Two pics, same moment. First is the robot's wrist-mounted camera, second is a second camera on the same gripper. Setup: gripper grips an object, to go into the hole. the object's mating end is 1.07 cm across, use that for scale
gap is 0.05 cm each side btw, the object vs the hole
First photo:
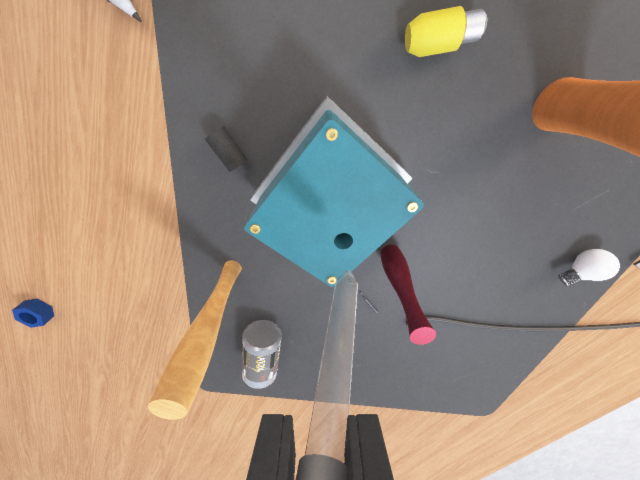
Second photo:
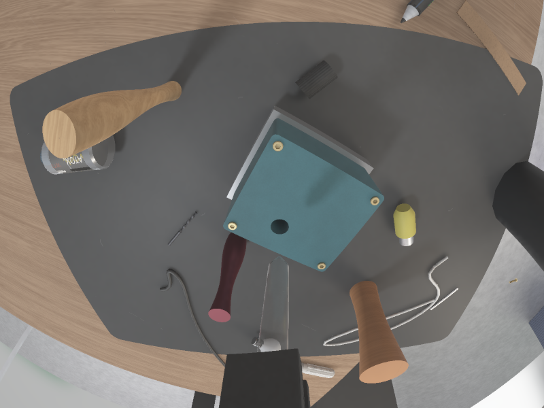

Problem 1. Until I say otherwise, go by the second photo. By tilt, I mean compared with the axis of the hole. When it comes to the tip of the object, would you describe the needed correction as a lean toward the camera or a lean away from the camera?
Toward

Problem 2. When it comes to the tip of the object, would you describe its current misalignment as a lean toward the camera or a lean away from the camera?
Away

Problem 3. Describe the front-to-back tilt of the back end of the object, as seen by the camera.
Leaning toward the camera
